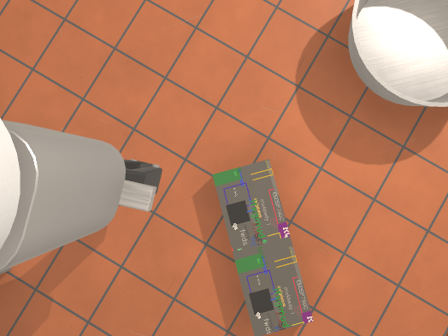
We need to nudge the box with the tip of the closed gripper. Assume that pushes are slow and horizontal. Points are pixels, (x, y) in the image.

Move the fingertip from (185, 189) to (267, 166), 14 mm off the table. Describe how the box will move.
It slides, and turns clockwise by about 35° (seen from above).
